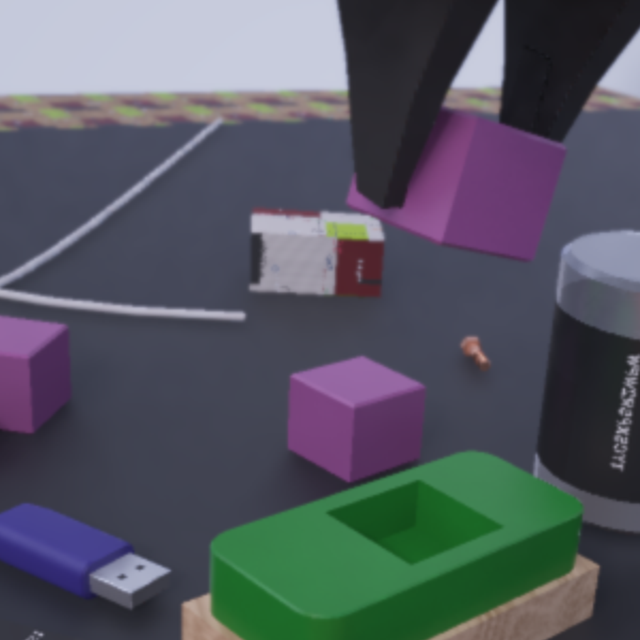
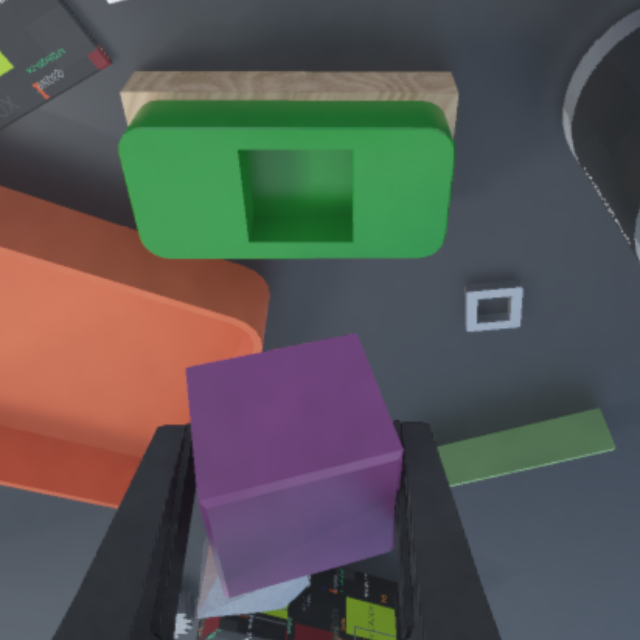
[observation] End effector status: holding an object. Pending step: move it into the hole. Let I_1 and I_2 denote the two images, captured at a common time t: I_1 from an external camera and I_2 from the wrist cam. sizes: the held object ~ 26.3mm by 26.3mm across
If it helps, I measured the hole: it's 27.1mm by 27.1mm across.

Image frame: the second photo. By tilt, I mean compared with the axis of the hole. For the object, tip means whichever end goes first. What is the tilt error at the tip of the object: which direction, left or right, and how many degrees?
Left, 15°

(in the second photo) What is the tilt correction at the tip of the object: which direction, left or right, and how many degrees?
Right, 15°
